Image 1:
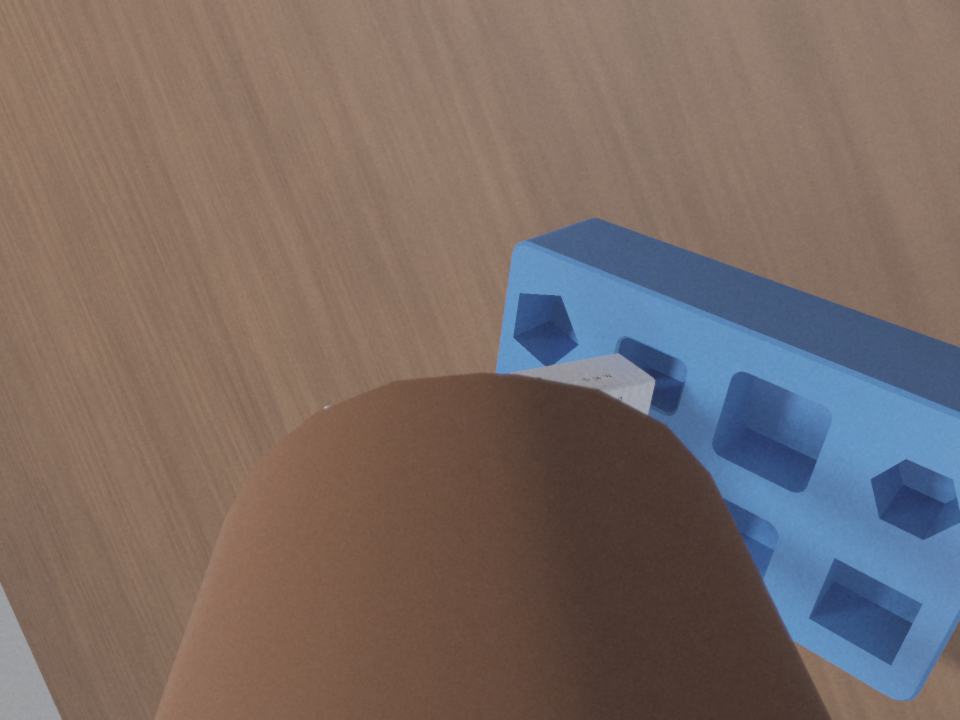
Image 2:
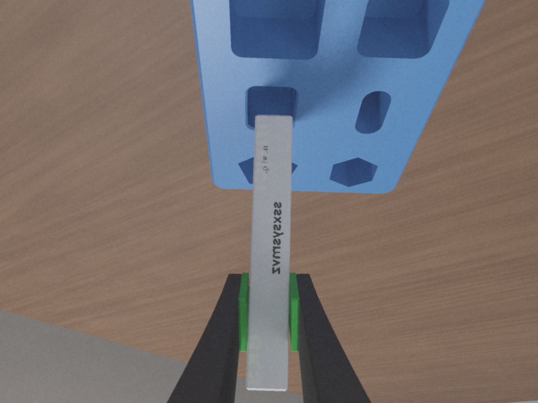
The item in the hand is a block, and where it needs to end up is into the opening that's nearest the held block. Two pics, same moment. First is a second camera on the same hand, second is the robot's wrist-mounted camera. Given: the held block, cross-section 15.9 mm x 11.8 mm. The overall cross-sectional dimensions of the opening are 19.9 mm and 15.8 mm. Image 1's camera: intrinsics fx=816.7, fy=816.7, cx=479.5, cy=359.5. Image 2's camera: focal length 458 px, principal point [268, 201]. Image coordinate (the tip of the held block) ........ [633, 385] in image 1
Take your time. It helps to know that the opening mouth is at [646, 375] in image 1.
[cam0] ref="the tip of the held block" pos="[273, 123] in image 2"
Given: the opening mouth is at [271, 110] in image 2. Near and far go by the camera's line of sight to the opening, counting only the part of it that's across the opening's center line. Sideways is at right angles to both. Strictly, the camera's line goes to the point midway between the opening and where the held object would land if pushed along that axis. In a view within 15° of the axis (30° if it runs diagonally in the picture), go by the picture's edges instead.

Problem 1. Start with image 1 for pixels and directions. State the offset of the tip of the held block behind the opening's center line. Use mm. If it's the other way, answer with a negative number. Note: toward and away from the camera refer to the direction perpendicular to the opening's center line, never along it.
1.2
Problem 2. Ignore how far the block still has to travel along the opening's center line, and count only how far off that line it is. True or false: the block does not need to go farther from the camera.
True
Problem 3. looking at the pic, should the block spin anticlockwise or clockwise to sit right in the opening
clockwise
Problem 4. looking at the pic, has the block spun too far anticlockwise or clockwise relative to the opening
anticlockwise
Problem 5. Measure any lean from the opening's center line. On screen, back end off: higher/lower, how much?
Higher, 16°
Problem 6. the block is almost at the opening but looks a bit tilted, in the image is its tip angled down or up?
its tip is angled down.
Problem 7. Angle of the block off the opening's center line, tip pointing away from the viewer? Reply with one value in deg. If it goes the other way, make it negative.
-13
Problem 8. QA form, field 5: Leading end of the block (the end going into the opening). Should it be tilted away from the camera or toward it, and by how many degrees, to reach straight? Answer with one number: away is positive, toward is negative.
13°
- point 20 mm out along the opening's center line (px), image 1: [606, 401]
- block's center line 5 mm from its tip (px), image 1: [618, 388]
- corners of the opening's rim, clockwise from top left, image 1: [620, 335], [687, 364], [673, 416], [609, 386]
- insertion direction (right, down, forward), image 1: [0.65, -0.31, 0.70]
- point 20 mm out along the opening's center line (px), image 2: [270, 157]
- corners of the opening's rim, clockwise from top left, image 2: [247, 87], [297, 89], [292, 130], [247, 129]
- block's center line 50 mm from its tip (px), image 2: [269, 276]
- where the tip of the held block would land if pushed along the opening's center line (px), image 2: [274, 111]
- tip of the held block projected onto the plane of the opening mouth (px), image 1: [643, 378]
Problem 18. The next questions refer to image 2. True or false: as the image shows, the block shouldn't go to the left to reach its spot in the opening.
False
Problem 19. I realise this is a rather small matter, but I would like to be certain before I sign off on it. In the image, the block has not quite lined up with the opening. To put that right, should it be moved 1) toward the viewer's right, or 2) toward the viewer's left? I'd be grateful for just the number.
2
